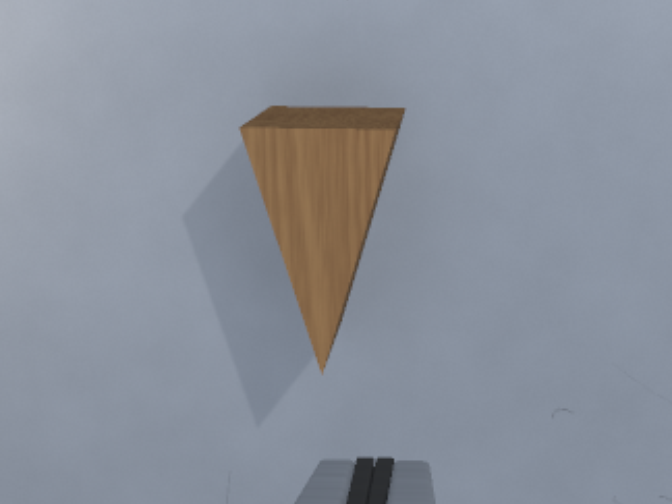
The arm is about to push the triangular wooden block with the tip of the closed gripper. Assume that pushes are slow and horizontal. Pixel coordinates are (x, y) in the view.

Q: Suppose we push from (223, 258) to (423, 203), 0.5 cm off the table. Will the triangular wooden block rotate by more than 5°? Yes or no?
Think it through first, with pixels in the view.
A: In the view, it goes mostly right.
The center of mass is at (329, 196). Projected to the push's height, it's at (337, 184).
The push's line passes below the center of mass.
Pushing right, below the center of mass, turns it counterclockwise.
Answer: Yes
